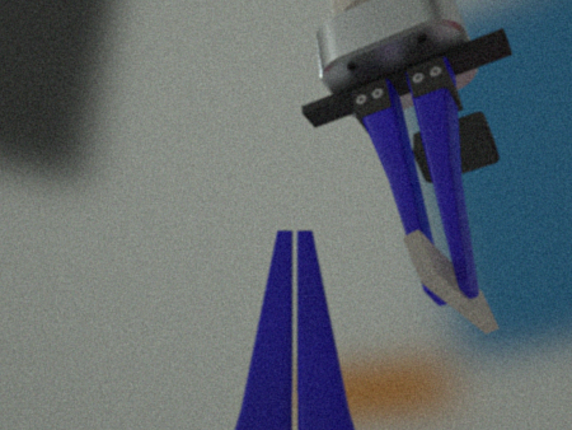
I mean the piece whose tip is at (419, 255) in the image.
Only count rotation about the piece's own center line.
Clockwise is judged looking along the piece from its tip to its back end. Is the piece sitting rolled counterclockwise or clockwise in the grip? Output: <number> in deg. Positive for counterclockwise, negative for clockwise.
9.9

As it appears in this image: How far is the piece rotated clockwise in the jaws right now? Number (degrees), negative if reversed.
-9.9

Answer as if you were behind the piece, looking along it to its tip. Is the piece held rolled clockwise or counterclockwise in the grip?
clockwise

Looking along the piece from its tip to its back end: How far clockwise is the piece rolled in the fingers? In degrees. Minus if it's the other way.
-9.9

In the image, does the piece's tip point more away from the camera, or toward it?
toward
